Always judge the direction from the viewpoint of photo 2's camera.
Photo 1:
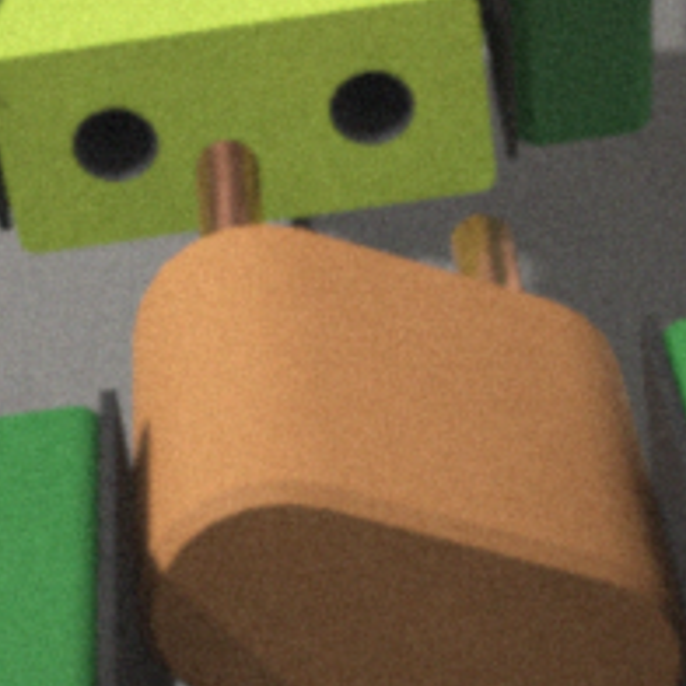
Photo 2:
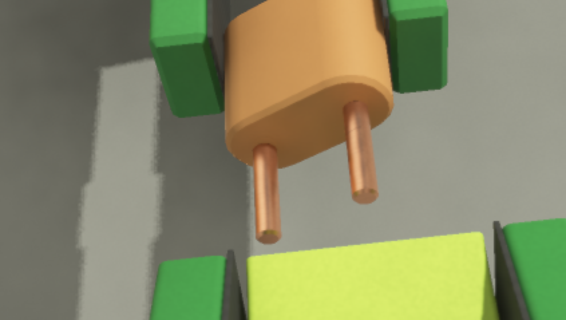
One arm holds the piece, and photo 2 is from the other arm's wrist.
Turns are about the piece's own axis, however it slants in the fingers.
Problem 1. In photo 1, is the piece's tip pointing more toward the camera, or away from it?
away

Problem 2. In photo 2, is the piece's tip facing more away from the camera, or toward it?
toward

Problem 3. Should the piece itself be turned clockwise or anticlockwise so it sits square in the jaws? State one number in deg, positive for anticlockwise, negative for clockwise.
-28
